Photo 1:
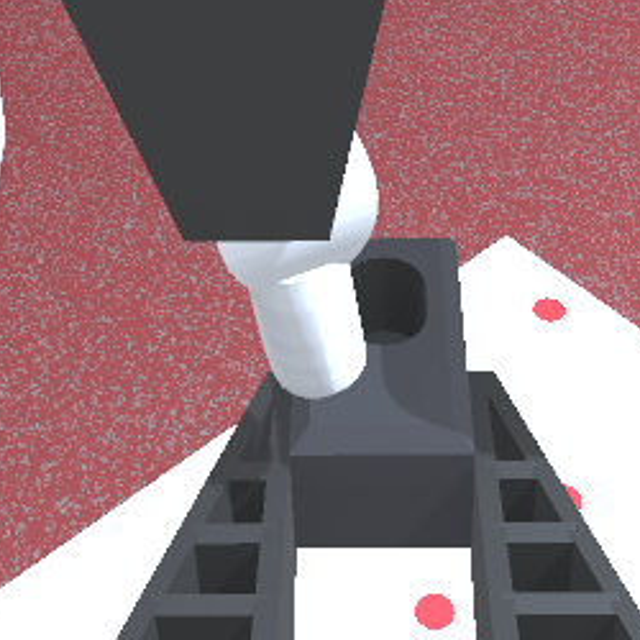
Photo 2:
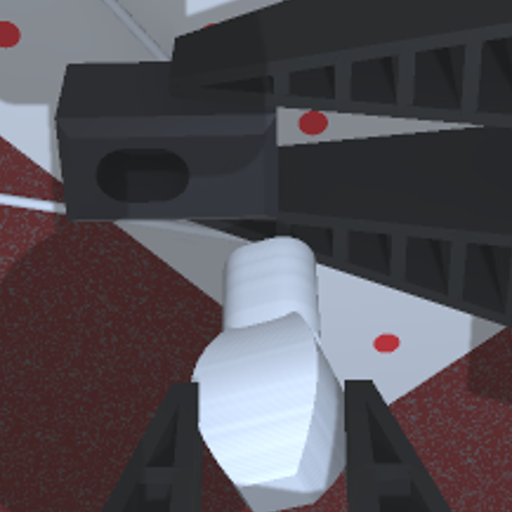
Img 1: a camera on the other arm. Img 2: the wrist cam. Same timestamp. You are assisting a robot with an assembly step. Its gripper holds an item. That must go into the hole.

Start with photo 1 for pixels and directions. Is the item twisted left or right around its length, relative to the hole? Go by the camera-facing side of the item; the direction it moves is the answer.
right

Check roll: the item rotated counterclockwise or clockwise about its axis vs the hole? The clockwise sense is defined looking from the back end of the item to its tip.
counterclockwise

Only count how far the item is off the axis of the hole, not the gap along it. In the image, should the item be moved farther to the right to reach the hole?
Yes

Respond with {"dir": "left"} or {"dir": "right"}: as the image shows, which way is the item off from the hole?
{"dir": "left"}

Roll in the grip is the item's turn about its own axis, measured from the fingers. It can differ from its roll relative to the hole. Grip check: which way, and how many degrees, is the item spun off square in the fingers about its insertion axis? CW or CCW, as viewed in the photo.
CCW 19°

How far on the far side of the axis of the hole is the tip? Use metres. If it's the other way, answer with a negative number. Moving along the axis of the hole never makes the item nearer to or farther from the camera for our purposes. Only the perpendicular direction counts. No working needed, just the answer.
-0.0168

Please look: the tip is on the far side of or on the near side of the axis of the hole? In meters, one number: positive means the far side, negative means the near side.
-0.0168

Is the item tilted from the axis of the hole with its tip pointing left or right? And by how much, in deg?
right, 7°

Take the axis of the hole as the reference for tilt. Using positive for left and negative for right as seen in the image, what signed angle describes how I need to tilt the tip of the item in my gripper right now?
7°

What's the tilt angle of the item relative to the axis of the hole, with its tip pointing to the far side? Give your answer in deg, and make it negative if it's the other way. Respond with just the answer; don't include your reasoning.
0

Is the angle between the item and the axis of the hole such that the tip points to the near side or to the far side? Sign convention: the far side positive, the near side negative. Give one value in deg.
0

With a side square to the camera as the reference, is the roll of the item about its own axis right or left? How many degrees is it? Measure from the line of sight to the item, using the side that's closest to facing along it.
right, 8°
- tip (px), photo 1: (314, 349)
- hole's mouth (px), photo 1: (383, 299)
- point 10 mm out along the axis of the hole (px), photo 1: (382, 228)
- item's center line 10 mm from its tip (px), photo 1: (295, 269)
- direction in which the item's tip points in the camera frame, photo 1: [0.16, 0.83, 0.53]
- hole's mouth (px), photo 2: (142, 175)
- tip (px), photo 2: (269, 261)
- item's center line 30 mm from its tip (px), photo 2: (274, 460)
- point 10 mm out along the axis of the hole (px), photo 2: (137, 222)
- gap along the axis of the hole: 0.0107 m
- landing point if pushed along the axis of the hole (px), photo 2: (268, 211)
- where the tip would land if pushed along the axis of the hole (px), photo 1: (318, 428)

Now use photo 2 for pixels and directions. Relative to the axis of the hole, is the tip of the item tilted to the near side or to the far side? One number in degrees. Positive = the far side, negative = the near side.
-7

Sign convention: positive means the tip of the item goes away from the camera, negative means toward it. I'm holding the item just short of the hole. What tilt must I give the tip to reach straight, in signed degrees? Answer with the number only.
7

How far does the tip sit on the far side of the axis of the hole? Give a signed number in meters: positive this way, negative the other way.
0.0051

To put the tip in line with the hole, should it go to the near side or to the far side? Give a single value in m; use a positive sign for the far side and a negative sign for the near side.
-0.0051

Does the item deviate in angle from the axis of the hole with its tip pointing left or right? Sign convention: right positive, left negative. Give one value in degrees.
-1

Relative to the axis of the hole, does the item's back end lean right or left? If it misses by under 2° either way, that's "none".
none
